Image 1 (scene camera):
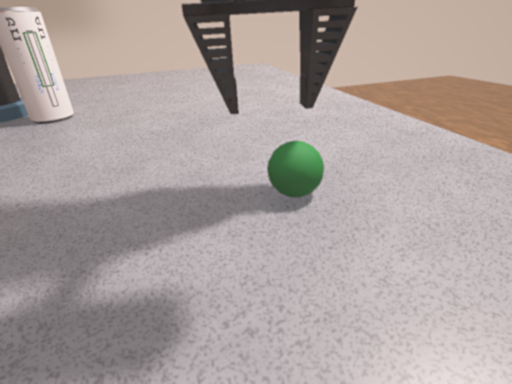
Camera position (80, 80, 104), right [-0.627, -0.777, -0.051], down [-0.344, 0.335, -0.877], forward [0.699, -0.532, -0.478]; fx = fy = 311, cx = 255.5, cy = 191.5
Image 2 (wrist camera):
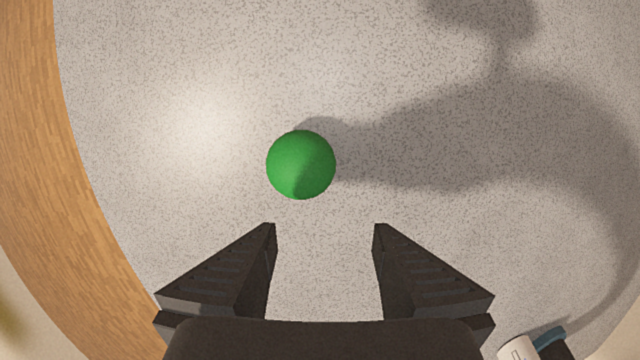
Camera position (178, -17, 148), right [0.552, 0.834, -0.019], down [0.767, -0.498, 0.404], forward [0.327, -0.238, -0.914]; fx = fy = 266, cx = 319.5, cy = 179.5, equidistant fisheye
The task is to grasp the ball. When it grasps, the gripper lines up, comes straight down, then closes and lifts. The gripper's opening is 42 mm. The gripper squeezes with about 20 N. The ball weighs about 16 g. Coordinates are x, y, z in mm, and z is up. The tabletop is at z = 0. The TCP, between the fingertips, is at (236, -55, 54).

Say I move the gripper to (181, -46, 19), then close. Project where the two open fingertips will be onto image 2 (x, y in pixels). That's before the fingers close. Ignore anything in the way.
(238, 110) and (322, 108)

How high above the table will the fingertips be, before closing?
19 mm

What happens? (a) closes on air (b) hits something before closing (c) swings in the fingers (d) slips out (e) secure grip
a

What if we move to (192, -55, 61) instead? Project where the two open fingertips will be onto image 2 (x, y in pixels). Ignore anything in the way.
(204, 165) and (316, 164)

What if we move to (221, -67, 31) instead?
(248, 201) and (330, 202)
